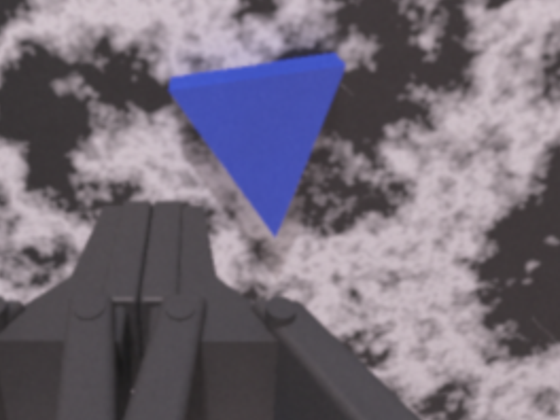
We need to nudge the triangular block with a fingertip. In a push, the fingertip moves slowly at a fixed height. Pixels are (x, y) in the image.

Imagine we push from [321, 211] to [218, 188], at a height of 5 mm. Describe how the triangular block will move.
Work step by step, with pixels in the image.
In the image, it goes mostly left.
The center of mass is at [260, 127]. Projected to the push's height, it's at [259, 123].
The push's line passes below the center of mass.
Pushing left, below the center of mass, turns it clockwise.
Answer: It slides, and turns clockwise by about 45° (seen from above).
